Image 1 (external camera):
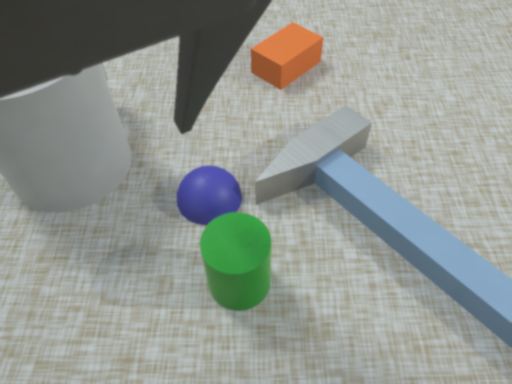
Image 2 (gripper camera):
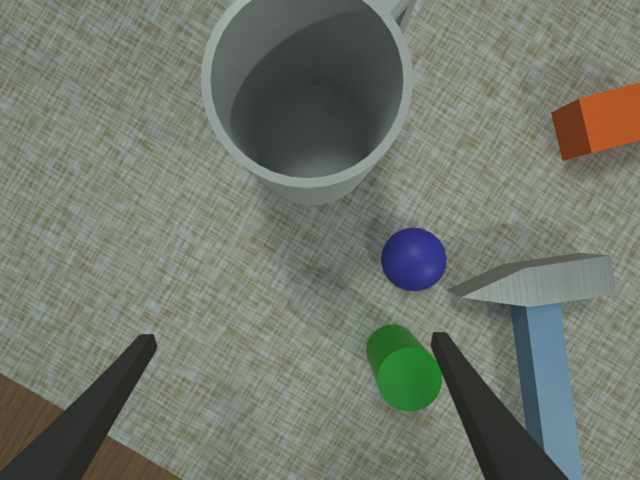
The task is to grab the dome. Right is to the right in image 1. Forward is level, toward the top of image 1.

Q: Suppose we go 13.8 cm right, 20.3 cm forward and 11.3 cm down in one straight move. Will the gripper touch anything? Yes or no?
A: Yes
